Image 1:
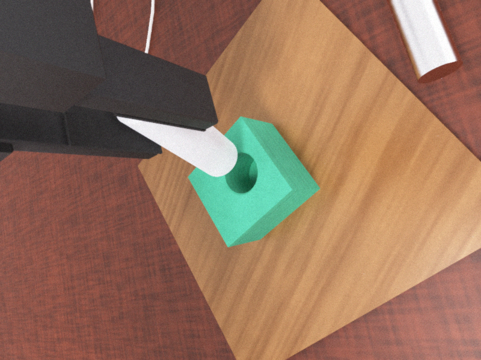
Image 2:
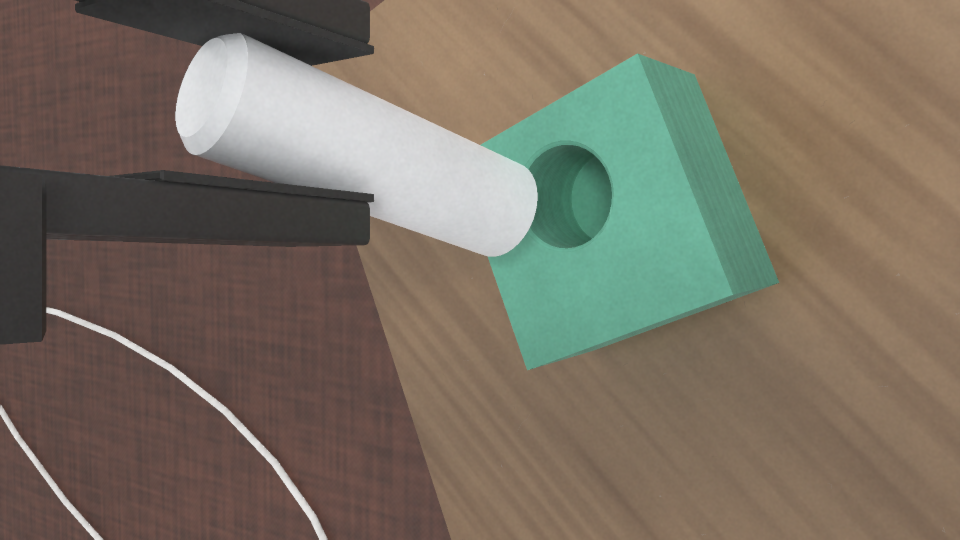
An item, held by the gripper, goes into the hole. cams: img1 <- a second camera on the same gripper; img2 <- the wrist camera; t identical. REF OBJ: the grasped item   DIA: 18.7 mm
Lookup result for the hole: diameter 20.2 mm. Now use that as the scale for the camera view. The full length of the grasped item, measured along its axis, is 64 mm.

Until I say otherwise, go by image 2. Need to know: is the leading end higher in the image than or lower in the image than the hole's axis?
lower

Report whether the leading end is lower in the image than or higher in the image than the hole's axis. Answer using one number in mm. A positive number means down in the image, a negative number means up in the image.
+3

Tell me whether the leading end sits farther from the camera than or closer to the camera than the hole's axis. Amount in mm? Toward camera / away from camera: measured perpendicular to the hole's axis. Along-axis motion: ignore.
farther, 8 mm

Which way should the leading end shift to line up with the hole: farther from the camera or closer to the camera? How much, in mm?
closer, 8 mm

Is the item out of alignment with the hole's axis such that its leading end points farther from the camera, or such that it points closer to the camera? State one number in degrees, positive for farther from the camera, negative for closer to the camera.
-13

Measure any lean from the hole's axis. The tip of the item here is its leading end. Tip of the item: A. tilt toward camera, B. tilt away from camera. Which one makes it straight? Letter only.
B

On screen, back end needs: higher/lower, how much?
Lower, 16°

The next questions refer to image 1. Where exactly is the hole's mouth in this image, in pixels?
x=239, y=173

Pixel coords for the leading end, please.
x=221, y=159

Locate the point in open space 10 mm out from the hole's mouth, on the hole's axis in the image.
x=226, y=172

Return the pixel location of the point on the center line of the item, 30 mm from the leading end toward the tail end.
x=188, y=135

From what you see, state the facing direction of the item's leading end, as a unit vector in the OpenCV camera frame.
[0.40, 0.27, 0.87]

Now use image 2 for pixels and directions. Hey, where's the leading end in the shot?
x=507, y=212

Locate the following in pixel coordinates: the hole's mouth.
x=563, y=196

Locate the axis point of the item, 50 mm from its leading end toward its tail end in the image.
x=284, y=121

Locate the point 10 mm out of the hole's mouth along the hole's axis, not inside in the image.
x=536, y=195

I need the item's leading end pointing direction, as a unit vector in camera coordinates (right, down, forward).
[0.71, 0.23, 0.67]

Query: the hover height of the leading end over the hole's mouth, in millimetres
8 mm

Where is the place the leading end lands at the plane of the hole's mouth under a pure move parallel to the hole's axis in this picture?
x=529, y=212

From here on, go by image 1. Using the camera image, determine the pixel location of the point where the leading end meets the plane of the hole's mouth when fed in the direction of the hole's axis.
x=231, y=159

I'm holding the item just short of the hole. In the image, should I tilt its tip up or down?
Up

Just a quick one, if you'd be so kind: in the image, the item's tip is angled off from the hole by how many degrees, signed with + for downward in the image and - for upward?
+17°

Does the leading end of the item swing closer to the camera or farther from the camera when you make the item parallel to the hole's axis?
closer

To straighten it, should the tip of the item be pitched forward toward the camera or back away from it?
The tip should be pitched forward toward the camera.
